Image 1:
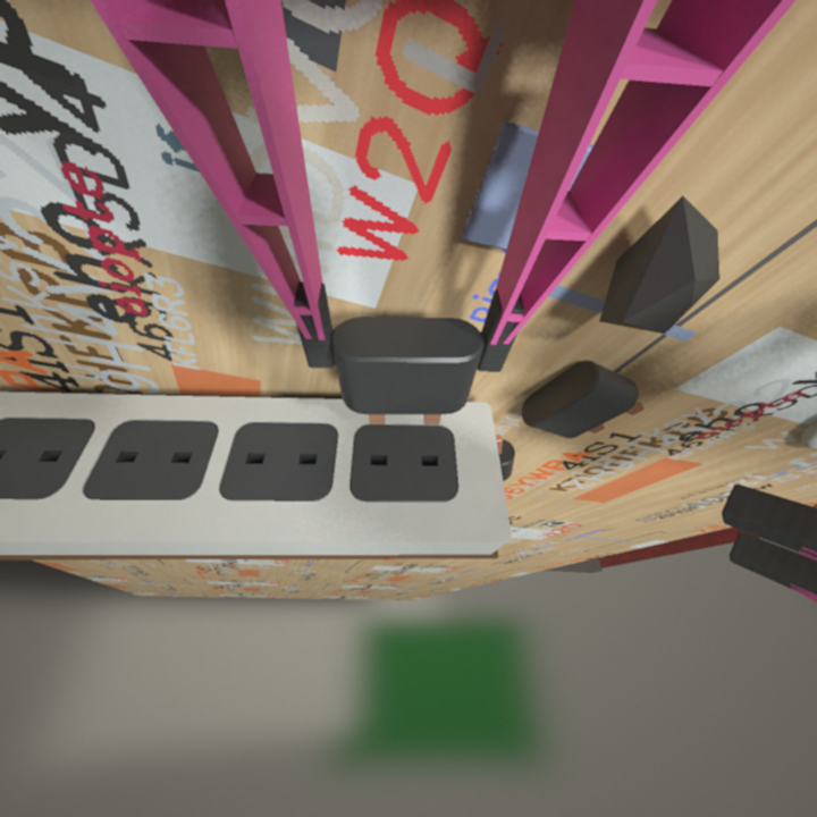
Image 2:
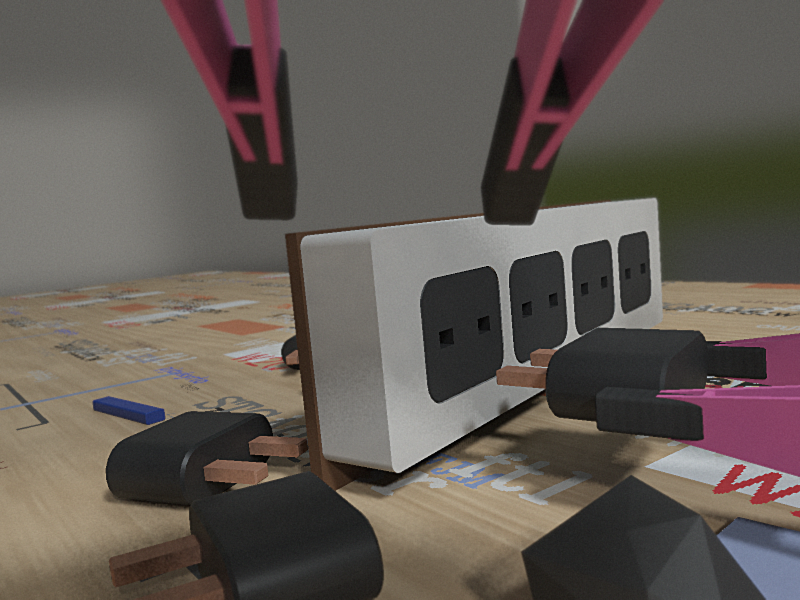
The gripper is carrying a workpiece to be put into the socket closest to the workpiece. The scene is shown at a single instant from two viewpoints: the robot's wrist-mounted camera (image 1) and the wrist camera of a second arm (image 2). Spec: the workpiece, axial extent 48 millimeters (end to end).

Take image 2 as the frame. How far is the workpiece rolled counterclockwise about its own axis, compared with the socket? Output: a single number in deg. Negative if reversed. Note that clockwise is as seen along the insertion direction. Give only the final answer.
1
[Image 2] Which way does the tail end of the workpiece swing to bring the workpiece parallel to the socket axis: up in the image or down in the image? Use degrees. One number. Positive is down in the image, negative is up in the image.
0
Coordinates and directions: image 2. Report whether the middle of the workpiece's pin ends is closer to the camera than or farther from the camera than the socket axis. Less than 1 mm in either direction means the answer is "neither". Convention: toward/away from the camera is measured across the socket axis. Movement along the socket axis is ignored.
Farther
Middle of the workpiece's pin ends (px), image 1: (404,421)
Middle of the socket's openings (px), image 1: (404,460)
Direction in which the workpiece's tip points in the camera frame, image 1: [-0.04, 0.55, 0.83]
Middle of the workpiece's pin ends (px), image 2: (518,365)
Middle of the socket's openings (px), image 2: (466,331)
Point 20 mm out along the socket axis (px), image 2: (525,333)
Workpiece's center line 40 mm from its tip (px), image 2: (657,374)
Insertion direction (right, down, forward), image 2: [-0.80, 0.00, 0.60]
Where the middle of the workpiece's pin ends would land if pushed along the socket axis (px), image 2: (469,362)
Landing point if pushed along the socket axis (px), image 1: (403,439)
